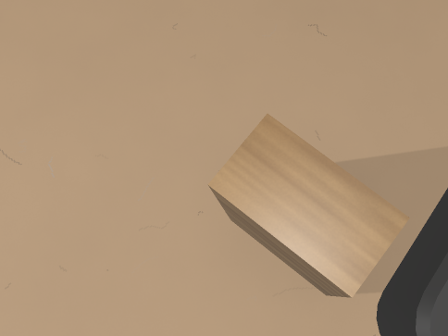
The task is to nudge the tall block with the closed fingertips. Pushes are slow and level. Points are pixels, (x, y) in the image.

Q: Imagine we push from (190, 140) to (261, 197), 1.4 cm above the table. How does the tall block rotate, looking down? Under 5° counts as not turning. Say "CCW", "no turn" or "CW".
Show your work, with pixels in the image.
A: In the image, it goes mostly right.
The center of mass is at (301, 219). Projected to the push's height, it's at (298, 227).
The push's line passes through the center of mass.
Pushing right, through the center of mass, slides it with almost no turn.
Answer: no turn
